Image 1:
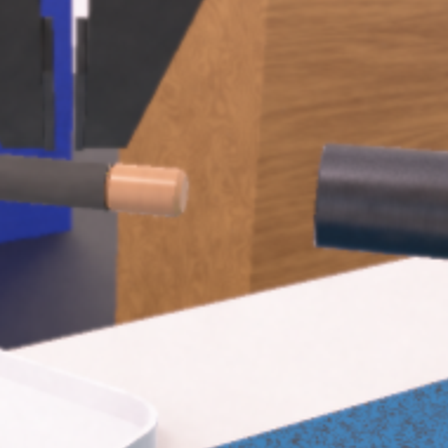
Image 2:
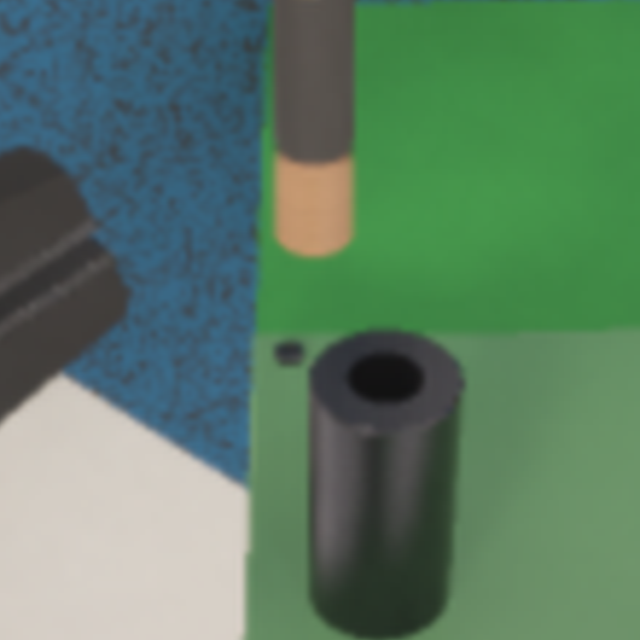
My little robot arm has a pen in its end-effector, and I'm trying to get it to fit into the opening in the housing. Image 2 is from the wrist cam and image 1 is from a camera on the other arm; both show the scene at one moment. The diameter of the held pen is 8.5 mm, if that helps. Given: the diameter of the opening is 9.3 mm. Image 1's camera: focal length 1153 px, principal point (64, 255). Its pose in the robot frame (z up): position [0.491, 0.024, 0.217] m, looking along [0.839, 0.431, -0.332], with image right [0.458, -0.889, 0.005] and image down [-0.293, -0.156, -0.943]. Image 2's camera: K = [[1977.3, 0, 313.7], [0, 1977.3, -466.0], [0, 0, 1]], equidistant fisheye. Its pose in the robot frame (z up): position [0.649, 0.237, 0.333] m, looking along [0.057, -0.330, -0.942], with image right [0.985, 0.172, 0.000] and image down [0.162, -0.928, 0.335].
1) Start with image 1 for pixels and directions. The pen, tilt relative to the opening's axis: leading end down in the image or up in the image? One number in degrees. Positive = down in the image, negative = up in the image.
0.0
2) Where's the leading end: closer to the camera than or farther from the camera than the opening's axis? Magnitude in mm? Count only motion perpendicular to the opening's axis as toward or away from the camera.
8.3 mm closer
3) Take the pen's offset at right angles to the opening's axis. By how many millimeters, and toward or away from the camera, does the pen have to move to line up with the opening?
8.3 mm away from the camera.
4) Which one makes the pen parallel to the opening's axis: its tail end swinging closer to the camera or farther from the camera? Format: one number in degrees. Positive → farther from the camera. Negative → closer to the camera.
0.0
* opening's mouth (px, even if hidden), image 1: (319, 194)
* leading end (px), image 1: (184, 193)
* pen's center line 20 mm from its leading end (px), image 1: (75, 184)
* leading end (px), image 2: (314, 237)
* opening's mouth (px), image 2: (385, 378)
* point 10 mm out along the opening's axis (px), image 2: (387, 317)
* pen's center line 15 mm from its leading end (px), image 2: (314, 132)
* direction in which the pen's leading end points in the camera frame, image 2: [0.00, 0.94, 0.33]
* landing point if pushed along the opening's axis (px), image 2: (314, 381)
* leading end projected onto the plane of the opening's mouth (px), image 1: (315, 205)
